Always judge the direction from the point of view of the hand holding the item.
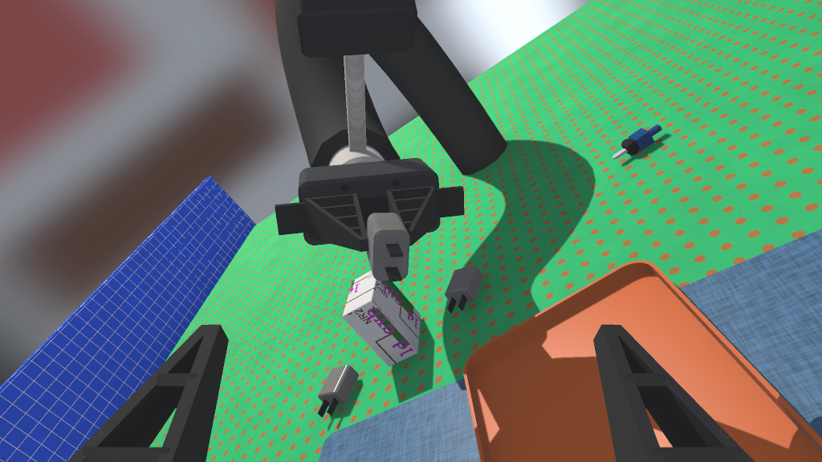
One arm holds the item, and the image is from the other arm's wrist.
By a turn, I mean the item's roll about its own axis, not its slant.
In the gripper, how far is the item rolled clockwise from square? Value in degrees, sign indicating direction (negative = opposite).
-6
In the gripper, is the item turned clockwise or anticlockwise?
anticlockwise
